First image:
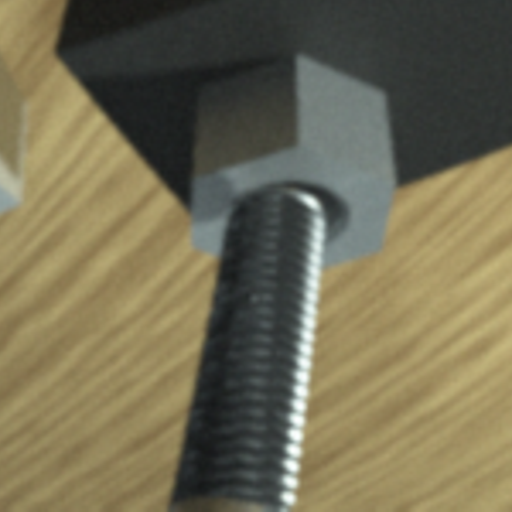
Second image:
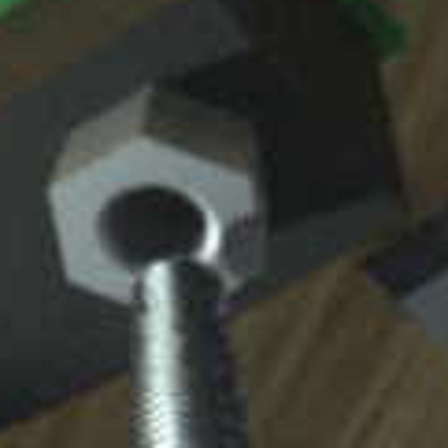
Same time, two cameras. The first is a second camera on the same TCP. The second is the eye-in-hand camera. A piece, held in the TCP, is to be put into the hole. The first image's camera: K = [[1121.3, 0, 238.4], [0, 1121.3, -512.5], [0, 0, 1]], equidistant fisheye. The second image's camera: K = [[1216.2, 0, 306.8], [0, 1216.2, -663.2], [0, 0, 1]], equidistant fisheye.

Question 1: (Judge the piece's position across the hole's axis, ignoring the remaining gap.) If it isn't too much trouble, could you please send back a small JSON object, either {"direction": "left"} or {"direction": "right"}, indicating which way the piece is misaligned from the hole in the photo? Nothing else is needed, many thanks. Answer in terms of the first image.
{"direction": "left"}
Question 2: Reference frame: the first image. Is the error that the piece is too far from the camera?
No
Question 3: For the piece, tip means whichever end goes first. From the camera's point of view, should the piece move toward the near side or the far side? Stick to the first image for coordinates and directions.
Toward the far side.
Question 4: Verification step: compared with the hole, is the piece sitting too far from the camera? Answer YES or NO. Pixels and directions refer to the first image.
NO
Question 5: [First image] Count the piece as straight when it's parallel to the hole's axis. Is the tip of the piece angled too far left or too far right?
Too far right
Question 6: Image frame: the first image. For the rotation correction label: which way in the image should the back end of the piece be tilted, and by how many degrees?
Right, 6°
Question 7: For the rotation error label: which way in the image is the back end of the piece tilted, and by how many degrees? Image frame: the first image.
Left, 6°
